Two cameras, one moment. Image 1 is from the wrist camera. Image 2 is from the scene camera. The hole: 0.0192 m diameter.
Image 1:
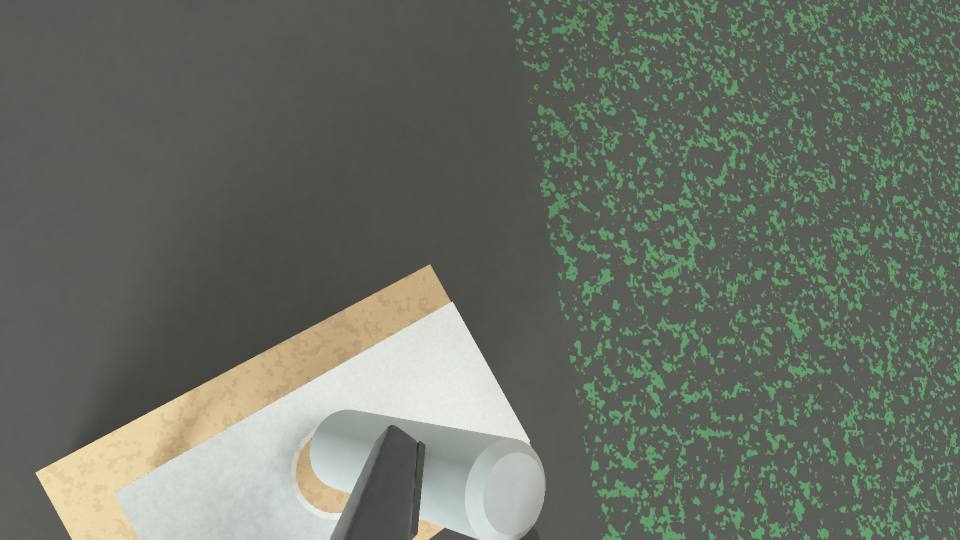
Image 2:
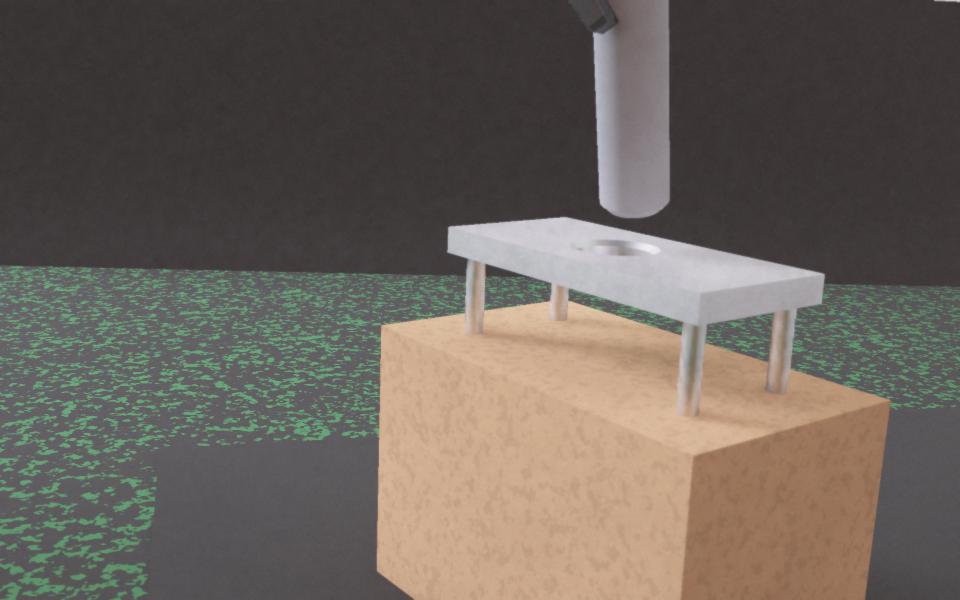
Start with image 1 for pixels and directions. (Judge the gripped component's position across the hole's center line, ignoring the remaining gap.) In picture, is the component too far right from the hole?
No

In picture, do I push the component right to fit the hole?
Yes

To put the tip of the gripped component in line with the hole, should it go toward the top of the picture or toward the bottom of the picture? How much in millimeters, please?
5 mm down

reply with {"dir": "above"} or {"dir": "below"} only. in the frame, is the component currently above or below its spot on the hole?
{"dir": "above"}

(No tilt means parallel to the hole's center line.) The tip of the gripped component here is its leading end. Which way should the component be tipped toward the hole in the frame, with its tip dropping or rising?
dropping

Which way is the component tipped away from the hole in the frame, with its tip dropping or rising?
rising

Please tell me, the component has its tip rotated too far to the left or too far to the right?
Too far to the left.

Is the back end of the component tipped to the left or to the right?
right
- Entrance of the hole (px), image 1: (339, 469)
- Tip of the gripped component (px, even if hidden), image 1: (341, 447)
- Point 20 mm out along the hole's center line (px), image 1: (362, 469)
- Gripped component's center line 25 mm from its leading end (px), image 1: (401, 463)
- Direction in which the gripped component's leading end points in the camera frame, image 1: [-0.61, 0.06, 0.79]
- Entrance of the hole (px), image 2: (615, 247)
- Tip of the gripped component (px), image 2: (634, 207)
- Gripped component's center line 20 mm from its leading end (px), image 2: (633, 129)
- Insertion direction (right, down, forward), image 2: [-0.04, 0.97, 0.23]
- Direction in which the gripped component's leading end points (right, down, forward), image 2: [0.09, 0.88, 0.47]
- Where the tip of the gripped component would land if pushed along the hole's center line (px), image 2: (631, 246)
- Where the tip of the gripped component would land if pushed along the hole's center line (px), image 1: (330, 448)

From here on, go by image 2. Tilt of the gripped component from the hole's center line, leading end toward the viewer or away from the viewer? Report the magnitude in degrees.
15.7 degrees away

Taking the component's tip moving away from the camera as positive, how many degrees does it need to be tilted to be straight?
-15.7°
